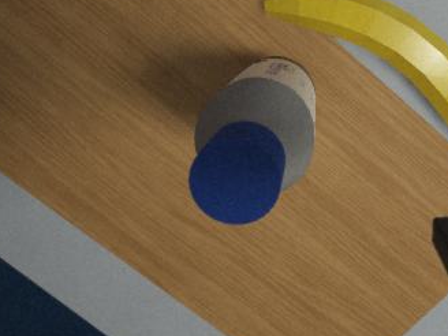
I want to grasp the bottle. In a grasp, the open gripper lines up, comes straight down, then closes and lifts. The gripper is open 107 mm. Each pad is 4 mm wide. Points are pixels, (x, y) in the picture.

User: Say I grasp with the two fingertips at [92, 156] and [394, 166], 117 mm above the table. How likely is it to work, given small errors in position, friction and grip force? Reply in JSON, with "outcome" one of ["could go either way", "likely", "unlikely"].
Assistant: {"outcome": "likely"}
